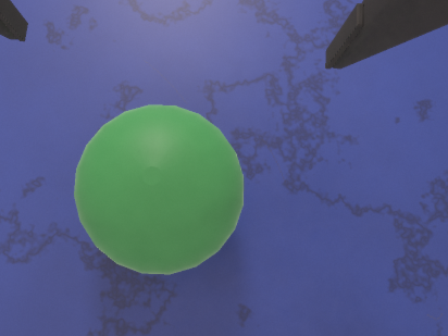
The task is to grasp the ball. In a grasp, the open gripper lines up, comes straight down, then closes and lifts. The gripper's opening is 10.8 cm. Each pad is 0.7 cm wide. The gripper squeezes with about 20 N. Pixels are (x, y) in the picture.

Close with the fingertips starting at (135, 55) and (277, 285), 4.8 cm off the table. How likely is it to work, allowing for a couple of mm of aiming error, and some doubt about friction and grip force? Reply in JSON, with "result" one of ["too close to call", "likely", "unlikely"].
{"result": "unlikely"}
